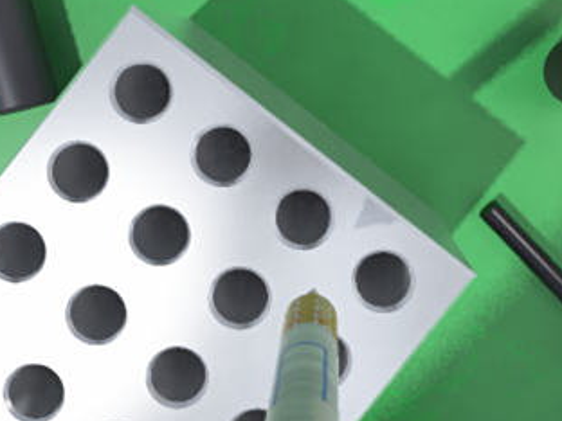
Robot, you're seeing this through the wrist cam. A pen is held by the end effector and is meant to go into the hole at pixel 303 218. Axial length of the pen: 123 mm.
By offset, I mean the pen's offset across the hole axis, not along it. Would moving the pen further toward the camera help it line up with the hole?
Yes

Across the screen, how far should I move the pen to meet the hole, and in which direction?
4.5 mm to the left

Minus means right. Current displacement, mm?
-4.5 mm

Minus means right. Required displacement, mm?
4.5 mm
